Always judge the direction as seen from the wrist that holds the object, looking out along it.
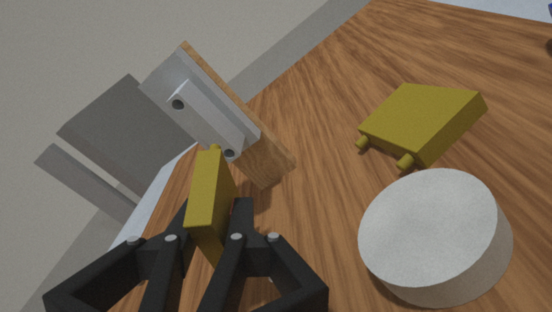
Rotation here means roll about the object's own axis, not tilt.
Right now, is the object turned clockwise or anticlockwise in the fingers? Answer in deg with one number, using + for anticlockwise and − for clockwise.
8.5

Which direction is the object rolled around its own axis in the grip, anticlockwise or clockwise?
Anticlockwise
